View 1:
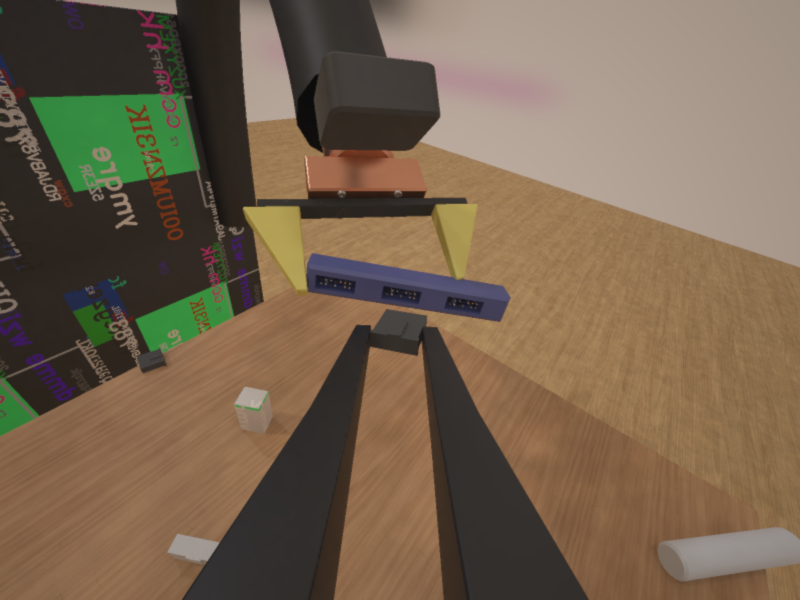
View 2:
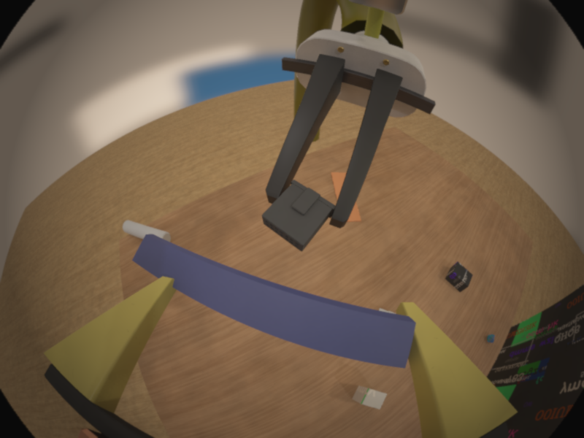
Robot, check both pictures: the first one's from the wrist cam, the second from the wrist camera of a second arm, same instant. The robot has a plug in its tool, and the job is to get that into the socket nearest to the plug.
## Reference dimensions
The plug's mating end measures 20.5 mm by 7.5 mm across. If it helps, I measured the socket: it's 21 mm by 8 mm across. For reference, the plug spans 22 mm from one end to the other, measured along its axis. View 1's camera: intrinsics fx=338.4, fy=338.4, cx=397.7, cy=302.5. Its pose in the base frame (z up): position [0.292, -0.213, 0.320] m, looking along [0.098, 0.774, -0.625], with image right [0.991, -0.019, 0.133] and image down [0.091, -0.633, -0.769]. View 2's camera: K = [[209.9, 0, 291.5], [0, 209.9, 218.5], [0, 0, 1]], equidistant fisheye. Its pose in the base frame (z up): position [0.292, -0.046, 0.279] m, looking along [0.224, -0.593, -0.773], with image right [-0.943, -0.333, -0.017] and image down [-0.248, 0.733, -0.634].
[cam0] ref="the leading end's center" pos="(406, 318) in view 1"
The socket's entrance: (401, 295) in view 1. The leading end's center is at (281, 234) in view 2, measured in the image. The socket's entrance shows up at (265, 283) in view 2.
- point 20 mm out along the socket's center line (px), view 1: (403, 315)
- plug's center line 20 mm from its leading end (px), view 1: (394, 341)
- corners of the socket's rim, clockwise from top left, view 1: (383, 285), (421, 292), (418, 304), (380, 298)
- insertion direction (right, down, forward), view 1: [-0.04, -0.50, 0.87]
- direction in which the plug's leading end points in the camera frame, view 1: [0.28, -0.46, 0.84]
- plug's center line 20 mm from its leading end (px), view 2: (310, 200)
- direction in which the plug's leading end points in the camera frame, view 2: [-0.61, 0.70, -0.38]
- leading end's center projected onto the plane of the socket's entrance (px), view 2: (262, 282)
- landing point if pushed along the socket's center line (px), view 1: (404, 297)

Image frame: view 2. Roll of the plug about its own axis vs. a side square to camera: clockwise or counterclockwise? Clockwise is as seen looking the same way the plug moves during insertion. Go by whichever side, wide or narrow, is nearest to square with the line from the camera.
clockwise

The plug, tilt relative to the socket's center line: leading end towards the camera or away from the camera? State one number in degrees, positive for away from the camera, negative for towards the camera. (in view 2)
4

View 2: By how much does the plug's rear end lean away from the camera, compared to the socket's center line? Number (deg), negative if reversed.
-4

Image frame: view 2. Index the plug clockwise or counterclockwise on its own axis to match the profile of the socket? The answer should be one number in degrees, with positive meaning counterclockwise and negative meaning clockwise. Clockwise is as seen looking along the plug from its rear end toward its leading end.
-10

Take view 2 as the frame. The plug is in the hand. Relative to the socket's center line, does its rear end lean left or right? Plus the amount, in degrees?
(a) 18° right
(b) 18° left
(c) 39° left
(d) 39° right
a

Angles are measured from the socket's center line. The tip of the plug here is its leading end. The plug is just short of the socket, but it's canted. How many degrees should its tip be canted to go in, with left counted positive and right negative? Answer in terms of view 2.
-18°

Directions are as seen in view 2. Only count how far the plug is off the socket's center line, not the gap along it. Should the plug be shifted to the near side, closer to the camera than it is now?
Yes

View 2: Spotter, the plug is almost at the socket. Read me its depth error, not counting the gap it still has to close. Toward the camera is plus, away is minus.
-1.7 mm

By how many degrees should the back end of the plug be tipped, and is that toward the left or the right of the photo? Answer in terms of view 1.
18°, toward the right.

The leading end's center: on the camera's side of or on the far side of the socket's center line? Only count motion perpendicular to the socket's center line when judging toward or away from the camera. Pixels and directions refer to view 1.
far side

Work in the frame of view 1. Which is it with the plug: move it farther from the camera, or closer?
Move it closer to the camera, 1.7 mm.
